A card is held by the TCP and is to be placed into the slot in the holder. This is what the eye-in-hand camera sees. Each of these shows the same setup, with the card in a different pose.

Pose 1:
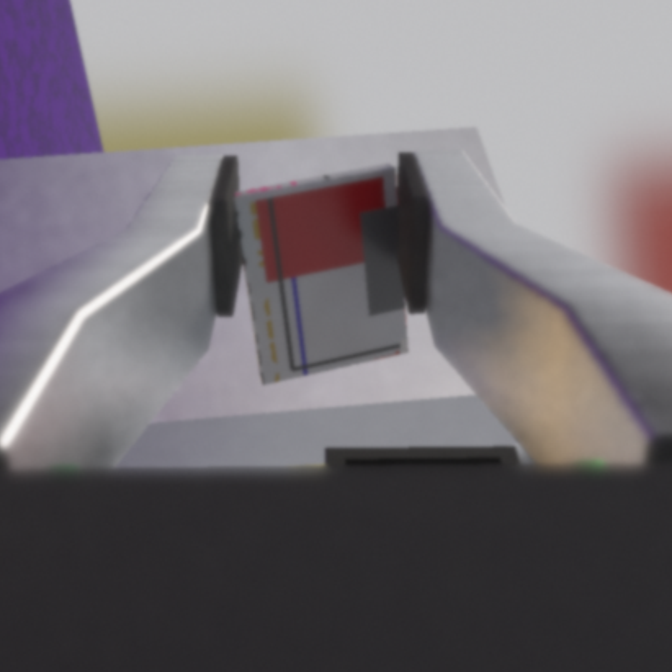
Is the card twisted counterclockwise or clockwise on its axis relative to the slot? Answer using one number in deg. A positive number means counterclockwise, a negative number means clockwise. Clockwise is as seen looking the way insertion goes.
+14
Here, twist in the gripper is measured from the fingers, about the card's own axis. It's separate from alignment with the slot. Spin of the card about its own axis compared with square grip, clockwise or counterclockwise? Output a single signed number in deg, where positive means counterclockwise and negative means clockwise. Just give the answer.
+14
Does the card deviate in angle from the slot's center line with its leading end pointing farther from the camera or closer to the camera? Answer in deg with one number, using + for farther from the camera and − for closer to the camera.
+1
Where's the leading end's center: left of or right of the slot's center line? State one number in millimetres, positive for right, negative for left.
-14
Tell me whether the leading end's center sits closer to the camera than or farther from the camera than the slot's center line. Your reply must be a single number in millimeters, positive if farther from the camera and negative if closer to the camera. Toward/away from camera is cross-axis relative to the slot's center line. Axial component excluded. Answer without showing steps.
+6
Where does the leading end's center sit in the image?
[334, 366]
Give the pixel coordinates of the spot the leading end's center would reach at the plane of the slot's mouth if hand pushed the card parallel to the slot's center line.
[335, 434]

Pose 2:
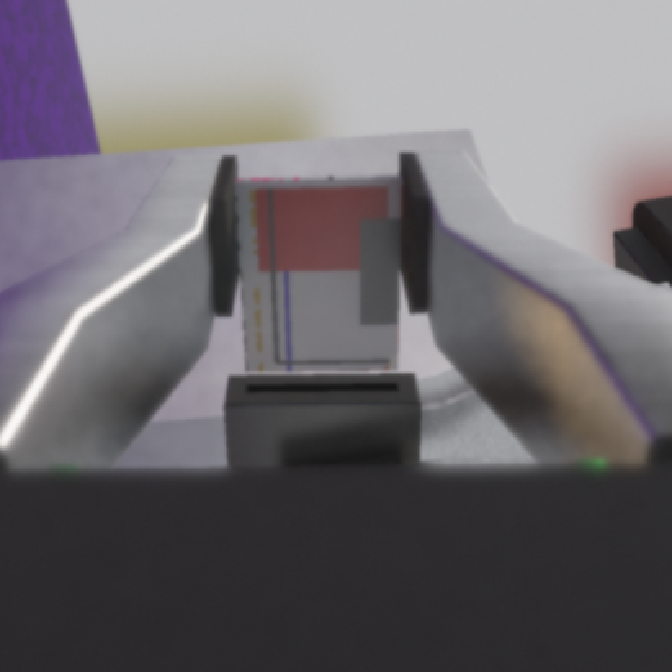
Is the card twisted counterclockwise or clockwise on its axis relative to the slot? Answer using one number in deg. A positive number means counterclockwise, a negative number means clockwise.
0
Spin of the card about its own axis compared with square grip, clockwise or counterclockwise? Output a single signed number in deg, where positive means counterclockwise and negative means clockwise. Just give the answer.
0
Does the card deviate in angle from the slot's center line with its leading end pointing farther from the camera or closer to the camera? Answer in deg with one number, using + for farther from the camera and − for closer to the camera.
0
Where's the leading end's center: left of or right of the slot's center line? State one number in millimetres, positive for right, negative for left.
0
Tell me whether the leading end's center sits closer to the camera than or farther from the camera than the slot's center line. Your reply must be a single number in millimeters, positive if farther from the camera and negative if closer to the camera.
0
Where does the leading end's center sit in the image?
[321, 368]
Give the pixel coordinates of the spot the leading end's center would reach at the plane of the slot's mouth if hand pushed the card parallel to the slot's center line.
[321, 387]

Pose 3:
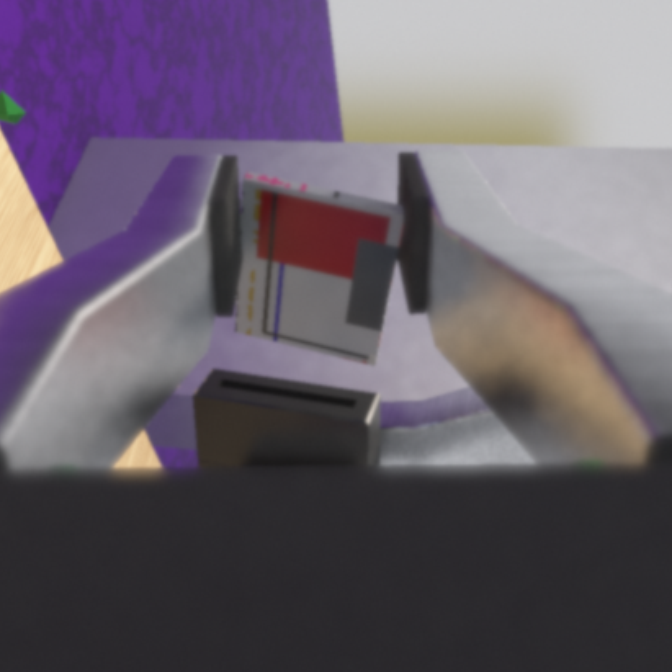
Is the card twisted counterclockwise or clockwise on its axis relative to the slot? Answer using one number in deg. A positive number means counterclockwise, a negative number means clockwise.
+4
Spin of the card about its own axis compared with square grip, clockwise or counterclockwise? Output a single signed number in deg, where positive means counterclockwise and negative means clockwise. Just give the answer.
-14
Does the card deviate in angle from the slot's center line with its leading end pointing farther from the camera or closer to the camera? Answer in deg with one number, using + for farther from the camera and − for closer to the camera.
+17
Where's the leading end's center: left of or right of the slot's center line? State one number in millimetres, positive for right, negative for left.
+4
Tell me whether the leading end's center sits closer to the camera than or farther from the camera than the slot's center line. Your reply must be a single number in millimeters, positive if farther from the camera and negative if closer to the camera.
0
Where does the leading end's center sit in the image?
[305, 345]
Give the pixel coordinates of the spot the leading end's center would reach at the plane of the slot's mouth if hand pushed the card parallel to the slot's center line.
[306, 392]

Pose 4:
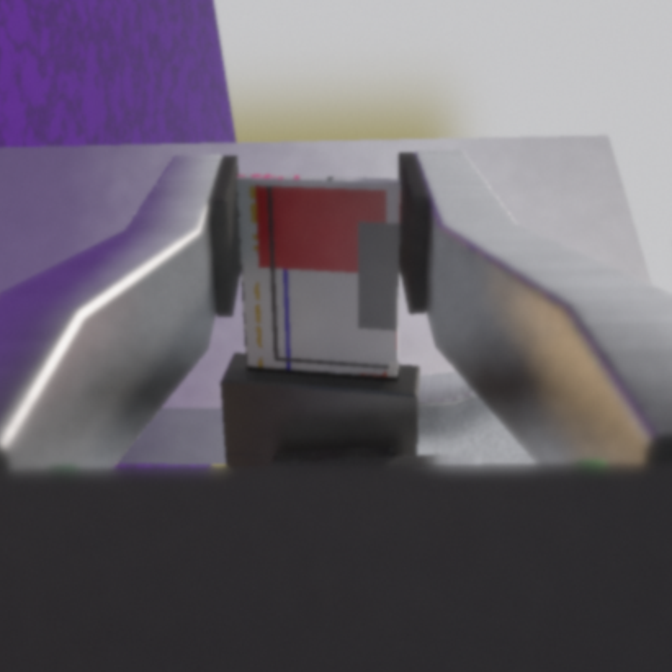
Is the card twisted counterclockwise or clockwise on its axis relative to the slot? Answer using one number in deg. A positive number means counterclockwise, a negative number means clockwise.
0
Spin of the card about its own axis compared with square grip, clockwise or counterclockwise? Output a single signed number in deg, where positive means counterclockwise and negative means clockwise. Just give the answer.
-9
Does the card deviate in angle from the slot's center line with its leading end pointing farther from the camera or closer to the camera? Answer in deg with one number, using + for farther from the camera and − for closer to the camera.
0
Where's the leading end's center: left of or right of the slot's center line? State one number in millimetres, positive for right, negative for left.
0
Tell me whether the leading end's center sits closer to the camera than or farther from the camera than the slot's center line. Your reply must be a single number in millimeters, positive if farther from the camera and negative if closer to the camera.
0
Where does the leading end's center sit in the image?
[321, 368]
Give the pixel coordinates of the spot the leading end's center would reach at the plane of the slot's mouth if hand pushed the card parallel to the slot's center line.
[321, 372]

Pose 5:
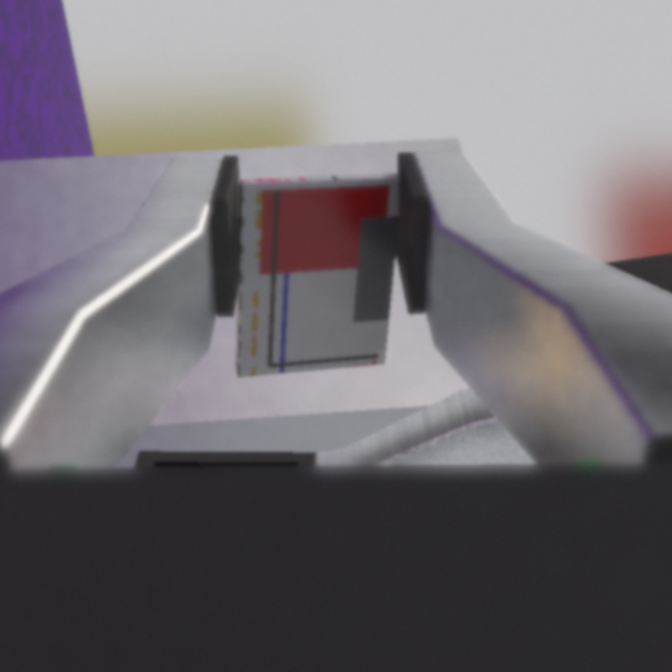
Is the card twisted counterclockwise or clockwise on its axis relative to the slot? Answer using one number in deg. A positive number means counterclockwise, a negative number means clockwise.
+15
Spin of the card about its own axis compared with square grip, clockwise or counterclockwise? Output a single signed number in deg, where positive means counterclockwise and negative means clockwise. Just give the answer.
+15
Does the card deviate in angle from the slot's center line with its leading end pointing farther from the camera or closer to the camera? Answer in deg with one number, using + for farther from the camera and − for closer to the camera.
0
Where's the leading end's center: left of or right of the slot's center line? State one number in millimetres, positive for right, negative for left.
+14
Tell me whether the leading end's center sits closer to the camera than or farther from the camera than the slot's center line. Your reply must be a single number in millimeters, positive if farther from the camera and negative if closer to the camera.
-1
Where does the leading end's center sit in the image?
[311, 368]
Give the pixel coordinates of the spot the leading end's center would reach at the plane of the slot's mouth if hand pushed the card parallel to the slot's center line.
[311, 468]

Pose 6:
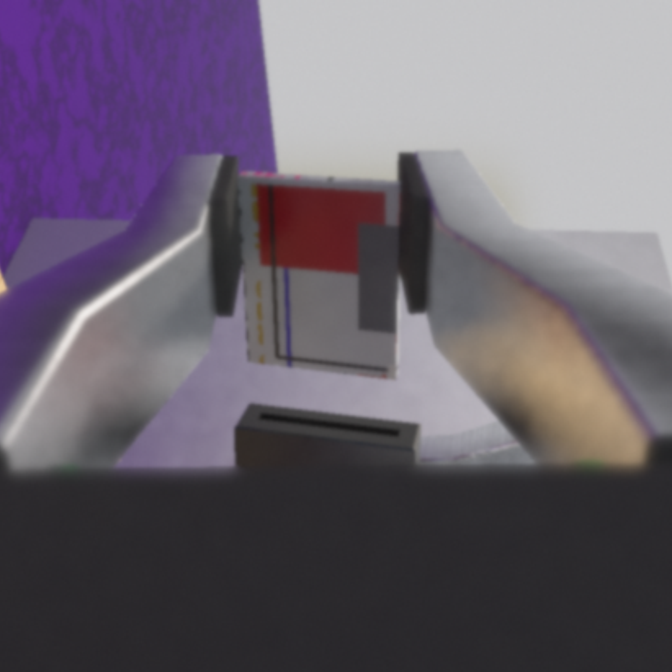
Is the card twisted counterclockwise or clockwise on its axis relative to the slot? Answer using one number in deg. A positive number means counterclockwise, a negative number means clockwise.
-1
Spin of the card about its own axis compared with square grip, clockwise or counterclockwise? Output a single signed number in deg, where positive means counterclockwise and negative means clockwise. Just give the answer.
-14
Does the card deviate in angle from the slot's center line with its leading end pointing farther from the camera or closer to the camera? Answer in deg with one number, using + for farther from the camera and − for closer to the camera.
+6
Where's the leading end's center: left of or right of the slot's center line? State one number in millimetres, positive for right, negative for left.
-1
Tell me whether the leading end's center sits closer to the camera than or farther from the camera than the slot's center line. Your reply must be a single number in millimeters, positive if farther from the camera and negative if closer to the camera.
-7
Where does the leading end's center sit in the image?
[321, 368]
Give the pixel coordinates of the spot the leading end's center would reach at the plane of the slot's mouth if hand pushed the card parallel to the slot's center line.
[321, 446]

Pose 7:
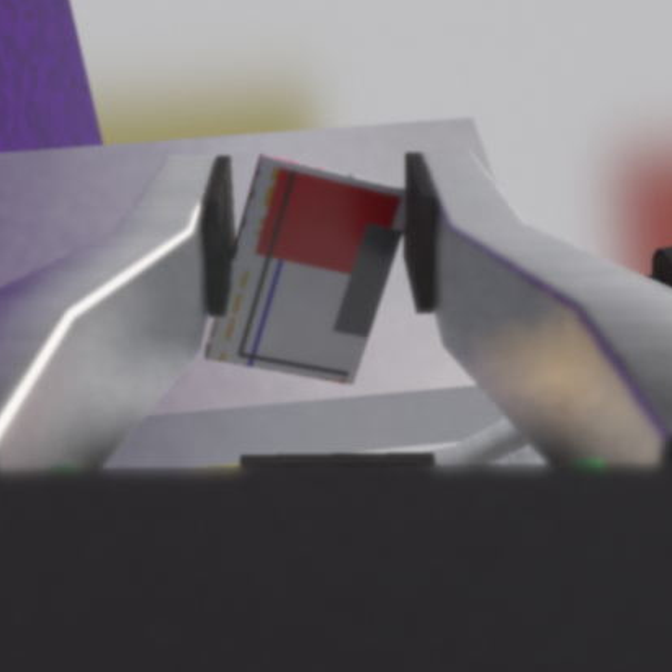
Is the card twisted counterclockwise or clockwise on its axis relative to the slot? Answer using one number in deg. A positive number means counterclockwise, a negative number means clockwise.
+12
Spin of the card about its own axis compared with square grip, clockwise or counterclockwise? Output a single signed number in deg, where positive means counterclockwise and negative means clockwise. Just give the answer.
+14
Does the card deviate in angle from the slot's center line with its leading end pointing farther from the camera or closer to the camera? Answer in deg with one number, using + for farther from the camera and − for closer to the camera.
-10
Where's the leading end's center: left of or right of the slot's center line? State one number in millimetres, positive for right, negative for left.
-8
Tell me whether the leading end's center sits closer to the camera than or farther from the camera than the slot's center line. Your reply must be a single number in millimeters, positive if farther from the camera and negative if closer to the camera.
+6
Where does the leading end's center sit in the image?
[279, 370]
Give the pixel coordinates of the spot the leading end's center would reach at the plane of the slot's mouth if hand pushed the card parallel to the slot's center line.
[283, 449]

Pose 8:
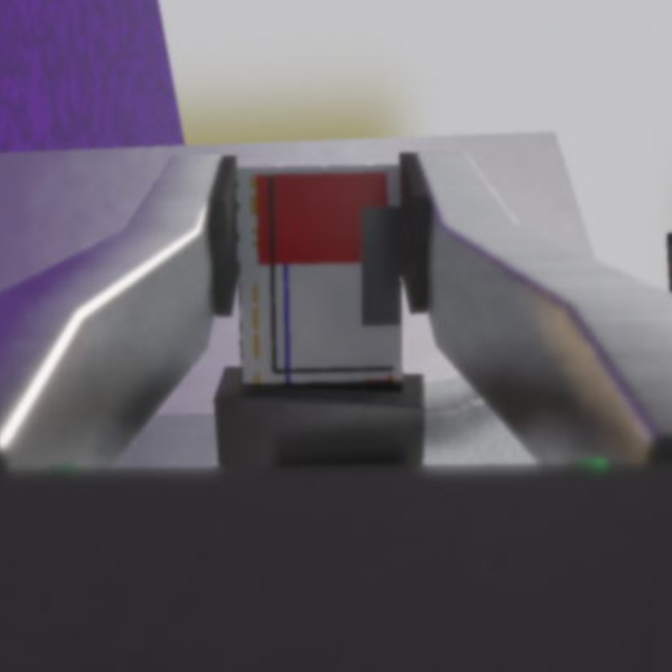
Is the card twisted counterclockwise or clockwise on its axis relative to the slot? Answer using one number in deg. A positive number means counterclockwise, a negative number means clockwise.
+9
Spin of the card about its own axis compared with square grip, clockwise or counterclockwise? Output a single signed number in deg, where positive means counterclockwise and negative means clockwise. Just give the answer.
+3
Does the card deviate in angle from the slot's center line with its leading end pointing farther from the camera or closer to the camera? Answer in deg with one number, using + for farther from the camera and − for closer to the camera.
-18
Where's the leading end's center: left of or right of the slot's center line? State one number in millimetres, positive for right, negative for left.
0
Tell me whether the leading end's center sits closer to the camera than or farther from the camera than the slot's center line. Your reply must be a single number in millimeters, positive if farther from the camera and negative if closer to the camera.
0
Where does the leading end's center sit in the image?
[321, 380]
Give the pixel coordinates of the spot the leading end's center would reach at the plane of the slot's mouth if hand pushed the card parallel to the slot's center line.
[321, 384]
